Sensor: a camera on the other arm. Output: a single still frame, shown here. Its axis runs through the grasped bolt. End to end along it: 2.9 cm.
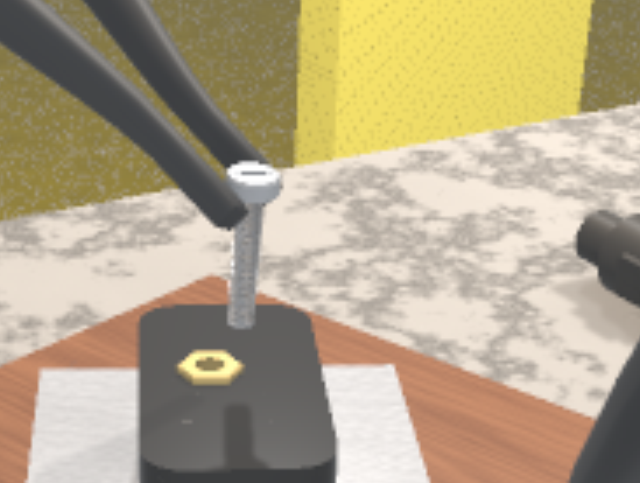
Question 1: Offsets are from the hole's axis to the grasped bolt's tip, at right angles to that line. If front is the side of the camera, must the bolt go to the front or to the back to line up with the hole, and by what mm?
To the back, 2.7 mm.
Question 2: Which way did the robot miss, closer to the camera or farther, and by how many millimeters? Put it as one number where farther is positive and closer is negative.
-2.7 mm
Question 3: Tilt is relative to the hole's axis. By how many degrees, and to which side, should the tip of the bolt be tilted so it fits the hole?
4° to the right
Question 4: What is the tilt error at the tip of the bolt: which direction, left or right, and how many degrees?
Left, 4°
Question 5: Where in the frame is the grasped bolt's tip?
[240, 322]
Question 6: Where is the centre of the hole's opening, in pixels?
[210, 364]
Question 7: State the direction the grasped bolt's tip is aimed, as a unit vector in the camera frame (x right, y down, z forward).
[-0.08, 0.81, 0.58]
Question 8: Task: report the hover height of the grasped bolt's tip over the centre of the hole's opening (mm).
9.9 mm
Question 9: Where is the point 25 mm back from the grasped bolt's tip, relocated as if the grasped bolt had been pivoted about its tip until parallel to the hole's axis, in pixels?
[241, 190]
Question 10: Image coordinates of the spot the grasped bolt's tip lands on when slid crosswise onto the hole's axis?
[210, 315]
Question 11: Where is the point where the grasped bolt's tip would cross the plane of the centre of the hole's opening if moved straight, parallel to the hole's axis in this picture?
[239, 371]
